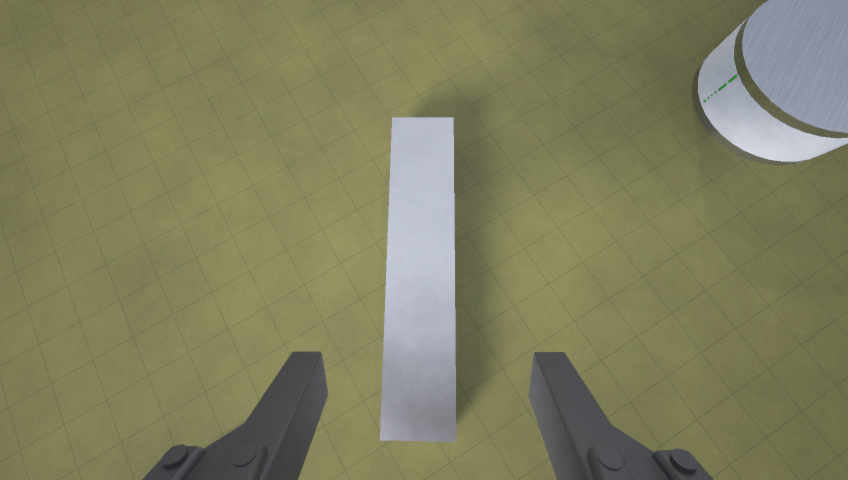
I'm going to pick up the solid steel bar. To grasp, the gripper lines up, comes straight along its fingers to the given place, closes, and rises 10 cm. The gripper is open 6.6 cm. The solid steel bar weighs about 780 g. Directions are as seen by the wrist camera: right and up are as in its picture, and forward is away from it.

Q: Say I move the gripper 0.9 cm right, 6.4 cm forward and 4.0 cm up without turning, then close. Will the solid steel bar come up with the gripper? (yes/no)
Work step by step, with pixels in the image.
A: Open fingertips: [379, 247] and [509, 246]
Their height above the table: 1.7 cm
Way in: clear.
The fingers overlap it by 0.8 cm from their tips.
Width at the pads: 3.3 cm
Once gripped, the pads press on it head-on.
Weight: about 780 g
Center of mass: [421, 264]
The pads can hold that.
Answer: yes

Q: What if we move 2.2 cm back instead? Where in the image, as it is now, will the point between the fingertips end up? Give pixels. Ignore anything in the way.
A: [428, 409]

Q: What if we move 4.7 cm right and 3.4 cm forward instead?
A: [538, 342]

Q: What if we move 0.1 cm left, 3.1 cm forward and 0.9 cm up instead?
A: [423, 323]
